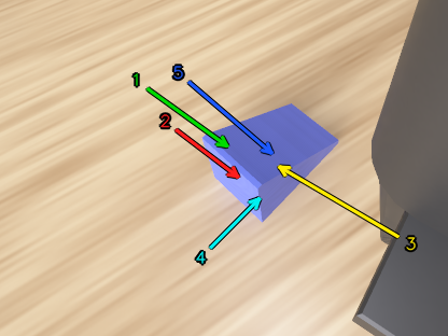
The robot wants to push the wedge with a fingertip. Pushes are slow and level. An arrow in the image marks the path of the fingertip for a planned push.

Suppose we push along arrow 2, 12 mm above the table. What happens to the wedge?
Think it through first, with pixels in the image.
The push goes from (176, 130) to (237, 176).
In the image, it goes mostly right.
The center of mass is at (266, 158).
The push's line passes below the center of mass.
Pushing right, below the center of mass, turns it counterclockwise.
Answer: It slides, and turns counterclockwise by about 30° (seen from above).
